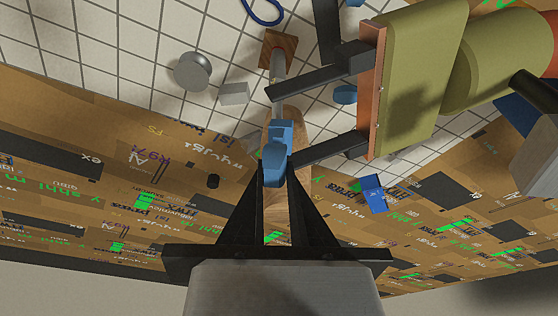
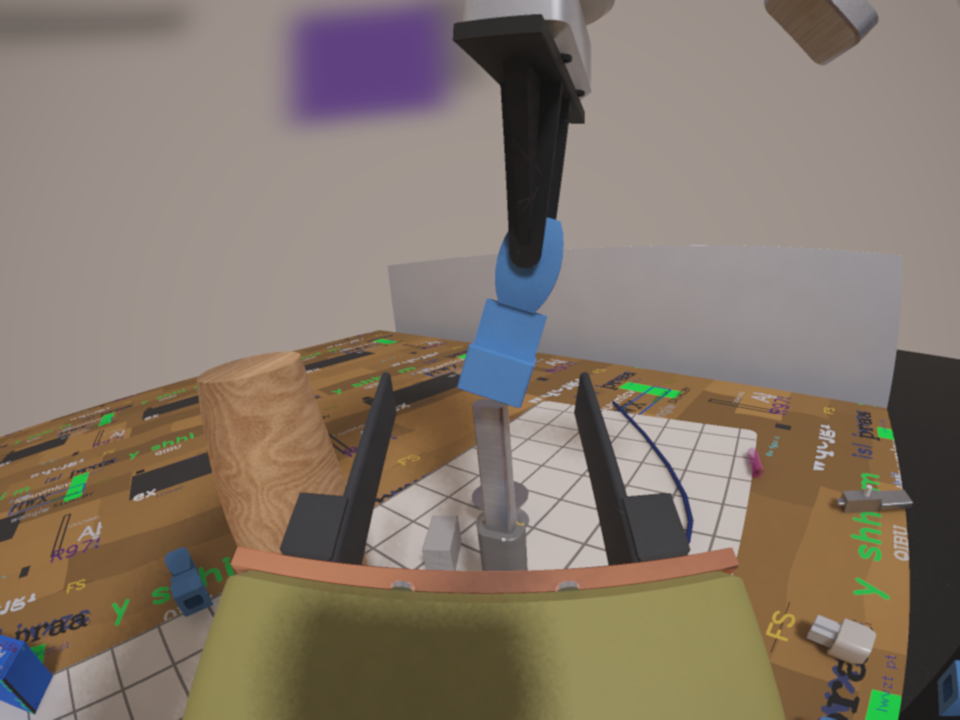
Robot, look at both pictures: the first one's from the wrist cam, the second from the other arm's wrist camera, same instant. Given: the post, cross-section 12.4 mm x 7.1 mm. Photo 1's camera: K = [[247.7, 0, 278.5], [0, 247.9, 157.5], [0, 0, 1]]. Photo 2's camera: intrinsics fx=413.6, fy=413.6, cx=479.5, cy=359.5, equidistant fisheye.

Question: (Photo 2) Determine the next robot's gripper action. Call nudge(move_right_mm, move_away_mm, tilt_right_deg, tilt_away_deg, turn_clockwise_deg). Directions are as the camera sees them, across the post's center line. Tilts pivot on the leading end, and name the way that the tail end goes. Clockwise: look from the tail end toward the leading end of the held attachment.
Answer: nudge(-1.2, 4.2, -21, -2, 15)
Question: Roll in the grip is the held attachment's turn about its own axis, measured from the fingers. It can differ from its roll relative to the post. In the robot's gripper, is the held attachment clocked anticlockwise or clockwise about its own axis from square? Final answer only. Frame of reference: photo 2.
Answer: Anticlockwise
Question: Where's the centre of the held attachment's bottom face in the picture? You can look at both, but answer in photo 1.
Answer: (281, 132)
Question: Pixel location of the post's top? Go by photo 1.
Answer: (276, 129)
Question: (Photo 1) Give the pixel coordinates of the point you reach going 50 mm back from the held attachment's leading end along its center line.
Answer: (274, 167)
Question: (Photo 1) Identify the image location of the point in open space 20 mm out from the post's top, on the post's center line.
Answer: (276, 148)
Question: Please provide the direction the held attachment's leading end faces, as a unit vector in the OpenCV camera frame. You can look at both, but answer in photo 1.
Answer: [0.10, -0.49, 0.86]
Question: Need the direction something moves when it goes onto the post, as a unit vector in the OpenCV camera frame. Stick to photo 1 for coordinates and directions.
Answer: [0.00, -0.77, 0.64]
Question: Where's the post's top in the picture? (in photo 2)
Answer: (489, 403)
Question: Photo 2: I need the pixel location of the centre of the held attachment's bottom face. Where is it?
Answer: (492, 392)
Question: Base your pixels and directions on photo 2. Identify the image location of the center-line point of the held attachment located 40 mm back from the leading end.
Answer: (525, 281)
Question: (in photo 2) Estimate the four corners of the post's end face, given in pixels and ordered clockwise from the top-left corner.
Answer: (470, 405), (478, 398), (509, 401), (501, 408)
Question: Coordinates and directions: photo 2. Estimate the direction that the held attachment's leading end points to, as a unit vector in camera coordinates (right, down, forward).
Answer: [-0.27, 0.94, 0.21]
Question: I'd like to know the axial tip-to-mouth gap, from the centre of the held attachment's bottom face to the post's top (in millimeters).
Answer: 5 mm
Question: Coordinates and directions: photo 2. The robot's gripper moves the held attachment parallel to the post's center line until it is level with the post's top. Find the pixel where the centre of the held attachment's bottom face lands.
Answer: (493, 407)
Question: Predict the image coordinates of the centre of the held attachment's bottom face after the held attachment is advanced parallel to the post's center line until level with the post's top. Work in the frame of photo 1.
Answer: (281, 127)
